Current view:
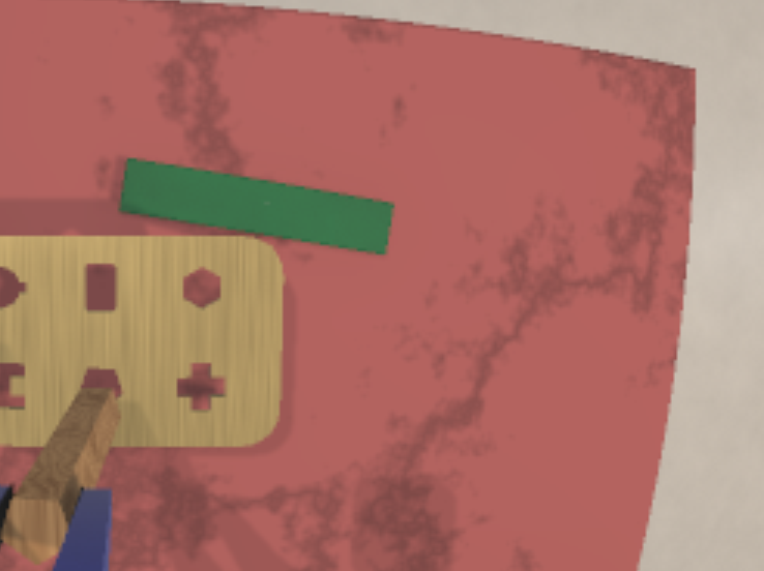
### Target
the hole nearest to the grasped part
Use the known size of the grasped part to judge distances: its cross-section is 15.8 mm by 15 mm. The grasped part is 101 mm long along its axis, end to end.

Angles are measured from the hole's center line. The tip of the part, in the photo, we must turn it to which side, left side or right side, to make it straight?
left
